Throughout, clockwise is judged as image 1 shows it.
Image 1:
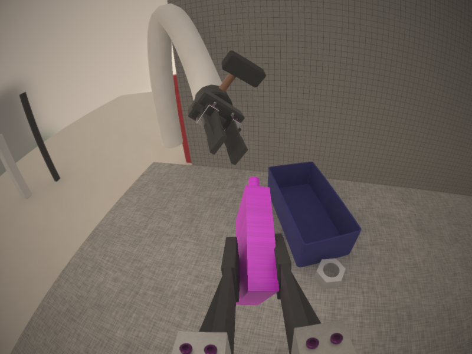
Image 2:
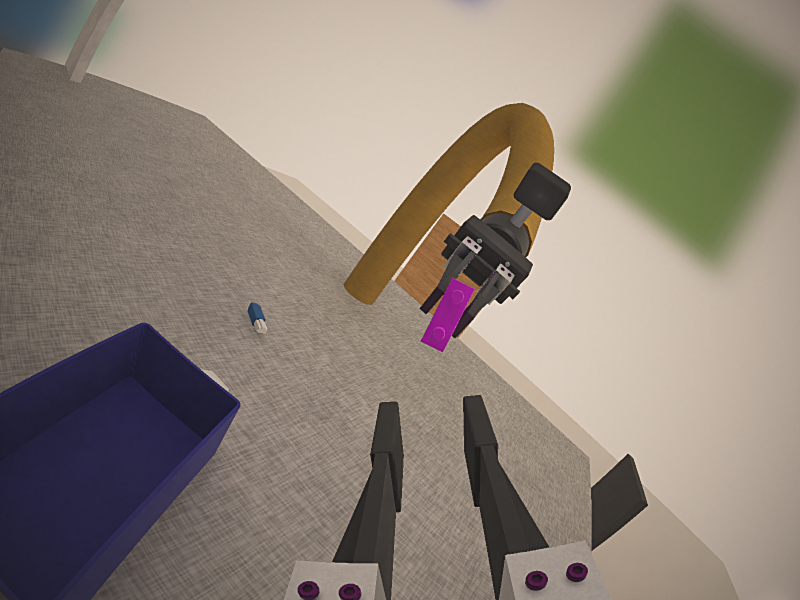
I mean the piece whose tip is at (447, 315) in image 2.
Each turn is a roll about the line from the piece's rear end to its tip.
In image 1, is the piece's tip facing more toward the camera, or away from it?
away

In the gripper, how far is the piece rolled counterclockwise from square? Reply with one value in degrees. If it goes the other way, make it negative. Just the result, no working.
-13.3
